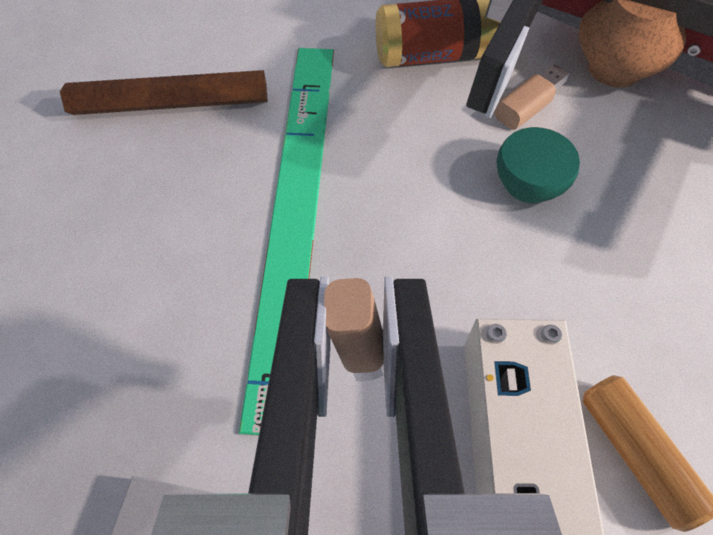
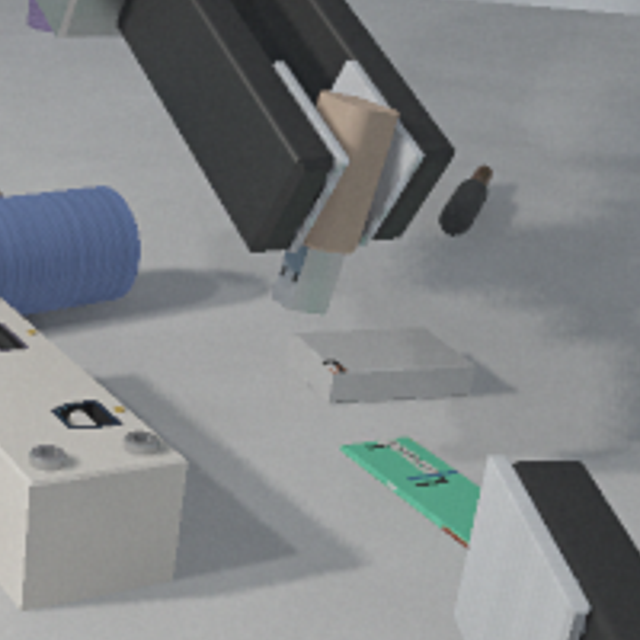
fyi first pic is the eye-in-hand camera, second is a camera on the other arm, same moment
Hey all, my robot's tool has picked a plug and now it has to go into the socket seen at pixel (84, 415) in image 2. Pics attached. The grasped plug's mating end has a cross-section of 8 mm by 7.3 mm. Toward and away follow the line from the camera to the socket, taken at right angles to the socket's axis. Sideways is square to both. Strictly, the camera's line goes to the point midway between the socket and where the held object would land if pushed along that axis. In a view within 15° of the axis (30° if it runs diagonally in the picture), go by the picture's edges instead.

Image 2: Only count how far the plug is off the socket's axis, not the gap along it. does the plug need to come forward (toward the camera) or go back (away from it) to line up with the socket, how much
forward, 24.9 mm
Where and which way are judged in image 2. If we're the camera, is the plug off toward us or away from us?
away from us
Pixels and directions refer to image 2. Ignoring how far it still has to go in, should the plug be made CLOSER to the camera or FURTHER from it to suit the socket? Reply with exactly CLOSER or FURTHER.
CLOSER
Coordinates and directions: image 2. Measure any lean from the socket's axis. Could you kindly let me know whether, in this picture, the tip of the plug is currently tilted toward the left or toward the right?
The tip is tilted toward the left.
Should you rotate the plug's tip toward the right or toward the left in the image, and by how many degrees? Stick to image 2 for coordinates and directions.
Toward the right, 8°
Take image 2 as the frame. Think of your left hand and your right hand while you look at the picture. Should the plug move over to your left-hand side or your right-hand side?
It should move over to the left-hand side.
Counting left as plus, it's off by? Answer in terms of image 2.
-33.8 mm
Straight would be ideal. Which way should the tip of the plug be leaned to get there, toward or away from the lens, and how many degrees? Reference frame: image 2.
Away from the lens, 4°
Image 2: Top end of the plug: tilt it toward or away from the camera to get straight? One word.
toward
